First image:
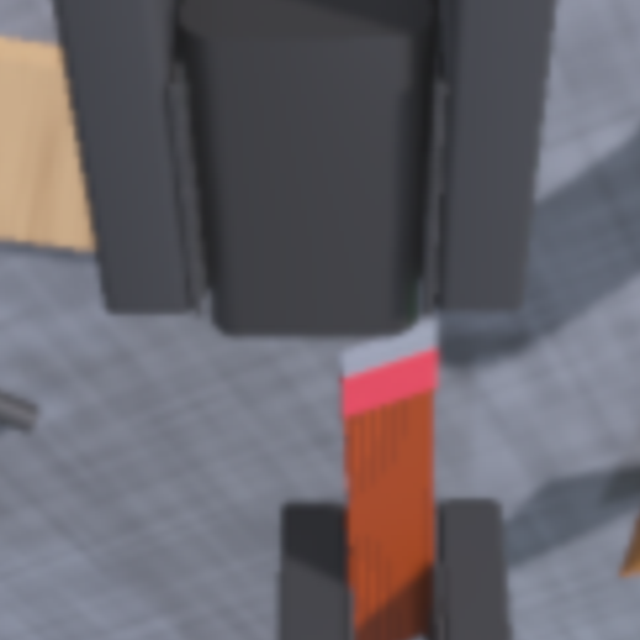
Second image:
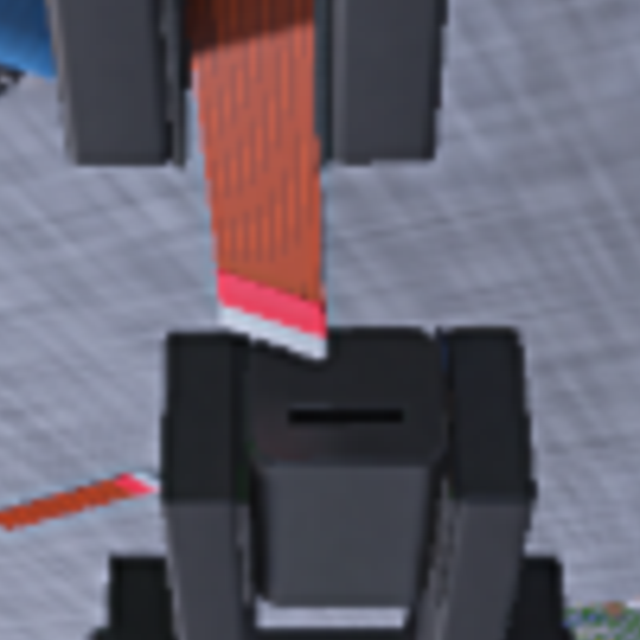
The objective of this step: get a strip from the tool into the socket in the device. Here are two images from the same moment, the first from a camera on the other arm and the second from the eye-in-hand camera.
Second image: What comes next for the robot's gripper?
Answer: Turn the strip 23° anticlockwise, as seen from its tail end. Shift the strip 7.2 mm to the right and 3.5 mm toward the viewer. Then guide it straight in.
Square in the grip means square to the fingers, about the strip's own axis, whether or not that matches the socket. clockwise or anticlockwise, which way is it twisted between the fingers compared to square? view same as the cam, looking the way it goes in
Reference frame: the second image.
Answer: clockwise
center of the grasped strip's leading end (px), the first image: (387, 332)
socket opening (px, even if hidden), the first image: (315, 300)
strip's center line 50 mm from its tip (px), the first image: (392, 614)
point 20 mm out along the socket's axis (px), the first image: (319, 433)
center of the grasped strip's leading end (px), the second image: (274, 338)
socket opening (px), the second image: (347, 413)
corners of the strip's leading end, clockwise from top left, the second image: (226, 316), (326, 351), (322, 359), (222, 325)
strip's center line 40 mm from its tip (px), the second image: (255, 81)
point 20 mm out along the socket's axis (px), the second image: (351, 304)
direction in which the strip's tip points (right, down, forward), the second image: [0.04, 0.57, 0.82]
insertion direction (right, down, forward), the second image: [0.02, 0.59, 0.81]
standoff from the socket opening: 8.4 mm
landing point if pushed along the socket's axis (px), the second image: (275, 382)
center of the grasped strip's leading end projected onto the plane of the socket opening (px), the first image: (389, 273)
